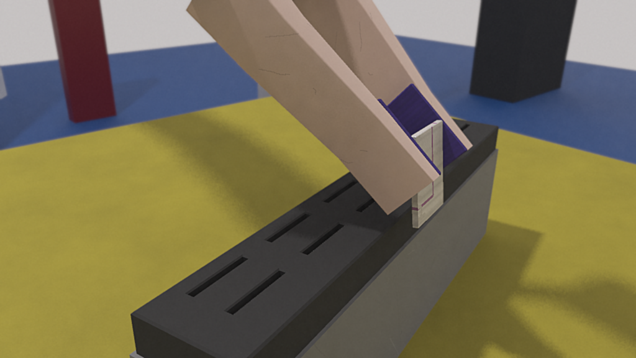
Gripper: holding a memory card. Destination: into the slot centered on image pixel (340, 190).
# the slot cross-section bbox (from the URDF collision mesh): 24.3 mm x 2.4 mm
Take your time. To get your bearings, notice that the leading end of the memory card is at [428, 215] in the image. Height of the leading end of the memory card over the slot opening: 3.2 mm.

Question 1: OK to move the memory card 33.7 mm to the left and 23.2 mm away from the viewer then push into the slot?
Not yet. Swing the memory card's back end 6° to the right and 4° toward the viewer, pivoting on its lower end. Then make that move, and push it straight in.
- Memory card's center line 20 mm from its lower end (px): [427, 161]
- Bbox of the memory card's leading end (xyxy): [412, 203, 443, 228]
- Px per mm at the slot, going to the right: 2.5
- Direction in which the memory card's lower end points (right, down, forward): [0.08, 0.95, 0.31]
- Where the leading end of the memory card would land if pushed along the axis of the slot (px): [427, 223]
